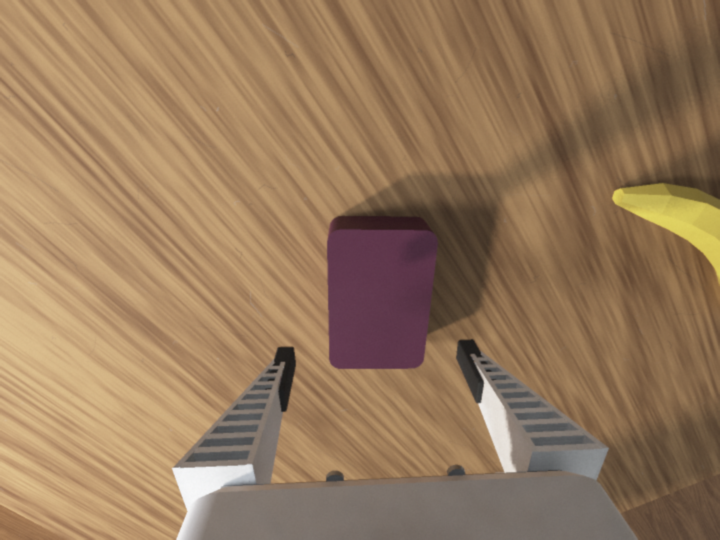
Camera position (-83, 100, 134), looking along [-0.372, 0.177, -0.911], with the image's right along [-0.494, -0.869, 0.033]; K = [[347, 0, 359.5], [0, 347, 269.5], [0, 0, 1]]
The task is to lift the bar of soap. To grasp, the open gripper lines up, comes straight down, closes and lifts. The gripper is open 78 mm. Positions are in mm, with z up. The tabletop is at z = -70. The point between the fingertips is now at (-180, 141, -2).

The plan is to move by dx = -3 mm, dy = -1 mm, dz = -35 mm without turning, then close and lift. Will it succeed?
No.

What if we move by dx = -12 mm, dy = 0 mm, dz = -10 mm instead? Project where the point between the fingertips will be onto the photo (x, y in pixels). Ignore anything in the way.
(385, 355)

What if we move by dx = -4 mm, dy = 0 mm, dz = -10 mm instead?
(378, 345)

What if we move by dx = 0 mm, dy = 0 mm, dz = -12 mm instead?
(374, 338)

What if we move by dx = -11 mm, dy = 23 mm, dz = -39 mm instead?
(346, 341)

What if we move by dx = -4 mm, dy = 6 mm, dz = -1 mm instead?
(368, 362)

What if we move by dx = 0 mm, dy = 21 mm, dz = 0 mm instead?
(338, 370)

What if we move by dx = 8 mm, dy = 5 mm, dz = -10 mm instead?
(358, 333)

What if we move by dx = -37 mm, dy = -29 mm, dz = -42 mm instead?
(440, 331)
